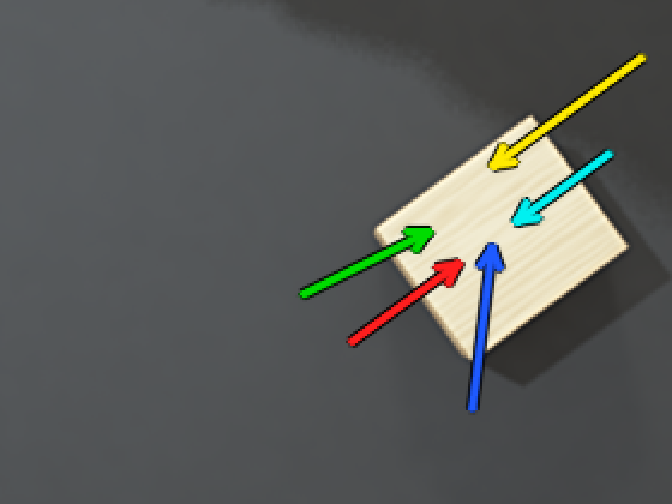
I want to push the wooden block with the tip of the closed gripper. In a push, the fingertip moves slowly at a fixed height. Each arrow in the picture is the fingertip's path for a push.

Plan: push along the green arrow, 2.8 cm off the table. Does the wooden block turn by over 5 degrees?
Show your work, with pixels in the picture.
The push goes from (303, 294) to (428, 232).
In the picture, it goes mostly right.
The center of mass is at (495, 239).
The push's line passes above the center of mass.
Pushing right, above the center of mass, turns it clockwise.
Answer: Yes.
